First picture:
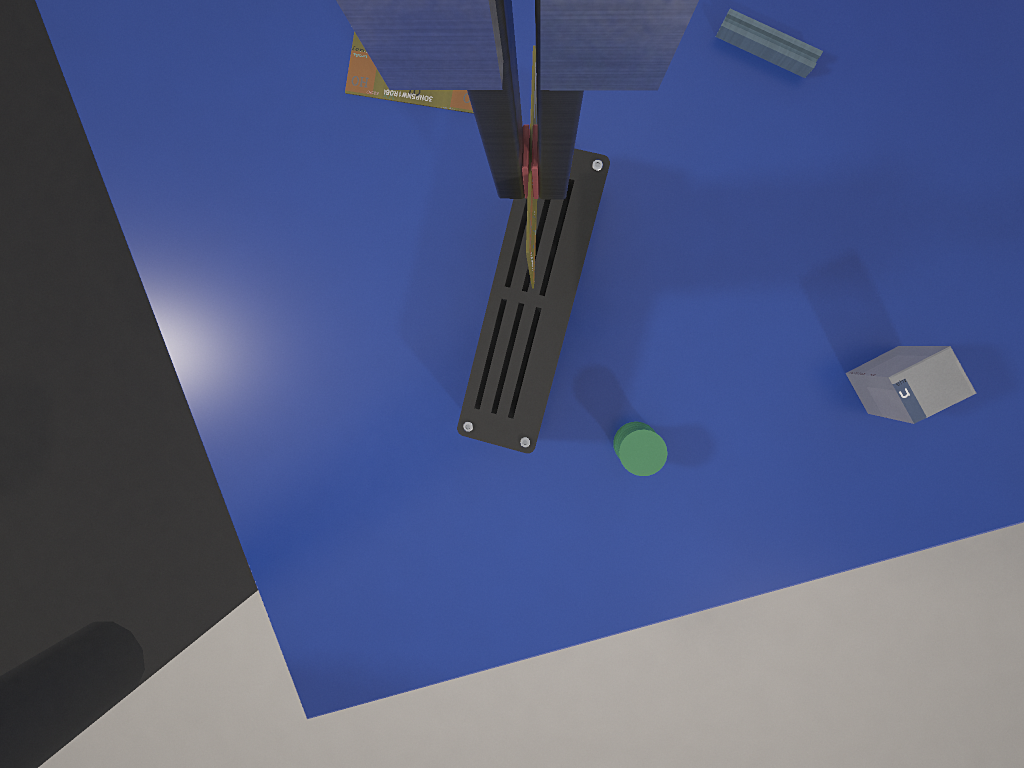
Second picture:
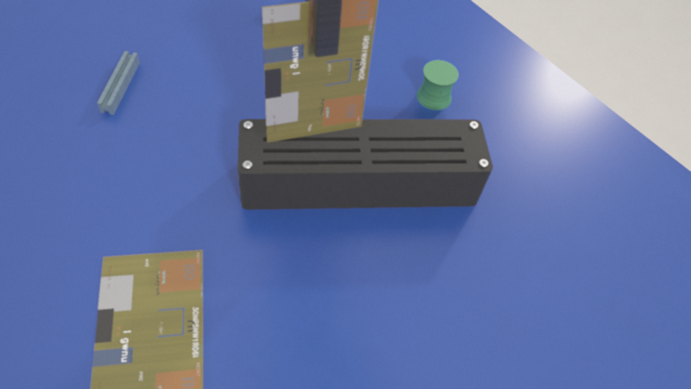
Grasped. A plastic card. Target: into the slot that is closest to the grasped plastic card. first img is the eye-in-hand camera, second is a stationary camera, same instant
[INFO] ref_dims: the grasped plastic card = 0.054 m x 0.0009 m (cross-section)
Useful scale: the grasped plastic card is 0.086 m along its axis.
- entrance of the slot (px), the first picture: (539, 234)
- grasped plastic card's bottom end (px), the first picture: (535, 227)
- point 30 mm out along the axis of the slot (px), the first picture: (535, 217)
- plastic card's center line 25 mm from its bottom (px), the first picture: (534, 212)
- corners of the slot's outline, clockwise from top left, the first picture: (551, 174), (556, 176), (527, 292), (521, 290)
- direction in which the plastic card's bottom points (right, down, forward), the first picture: [0.06, -0.07, 1.00]
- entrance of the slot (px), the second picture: (312, 150)
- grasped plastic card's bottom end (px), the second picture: (314, 133)
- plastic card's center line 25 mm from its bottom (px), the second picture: (316, 100)
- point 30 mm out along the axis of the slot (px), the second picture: (314, 114)
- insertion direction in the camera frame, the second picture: [-0.09, 0.57, 0.82]
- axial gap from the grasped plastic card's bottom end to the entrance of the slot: 15.4 mm
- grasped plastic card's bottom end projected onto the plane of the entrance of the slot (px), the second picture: (313, 151)
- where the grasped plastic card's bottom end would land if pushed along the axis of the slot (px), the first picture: (536, 235)
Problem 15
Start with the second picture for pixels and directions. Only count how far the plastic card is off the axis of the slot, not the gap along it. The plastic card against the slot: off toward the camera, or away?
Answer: toward the camera
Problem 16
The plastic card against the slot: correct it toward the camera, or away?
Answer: away
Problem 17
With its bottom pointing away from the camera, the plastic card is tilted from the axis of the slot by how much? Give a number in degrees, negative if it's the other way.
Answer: -2
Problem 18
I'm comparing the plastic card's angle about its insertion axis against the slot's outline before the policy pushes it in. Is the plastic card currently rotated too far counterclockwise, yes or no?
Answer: Yes.
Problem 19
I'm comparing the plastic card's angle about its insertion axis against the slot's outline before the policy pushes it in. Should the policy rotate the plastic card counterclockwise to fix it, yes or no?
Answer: No.
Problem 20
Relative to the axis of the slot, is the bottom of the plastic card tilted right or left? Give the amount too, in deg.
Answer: 1° right
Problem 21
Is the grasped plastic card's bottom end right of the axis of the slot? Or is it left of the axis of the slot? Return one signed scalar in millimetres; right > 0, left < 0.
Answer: 1.0
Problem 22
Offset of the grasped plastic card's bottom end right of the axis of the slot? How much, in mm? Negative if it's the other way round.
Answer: 1.0
